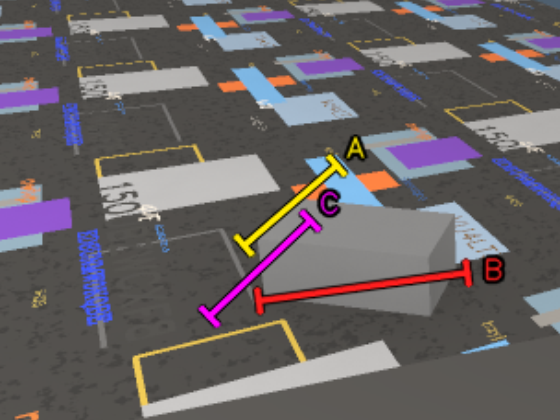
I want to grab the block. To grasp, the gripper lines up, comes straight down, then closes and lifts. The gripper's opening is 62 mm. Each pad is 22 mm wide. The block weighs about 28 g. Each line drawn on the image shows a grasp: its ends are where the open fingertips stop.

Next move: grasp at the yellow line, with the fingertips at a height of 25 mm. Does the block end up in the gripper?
No.
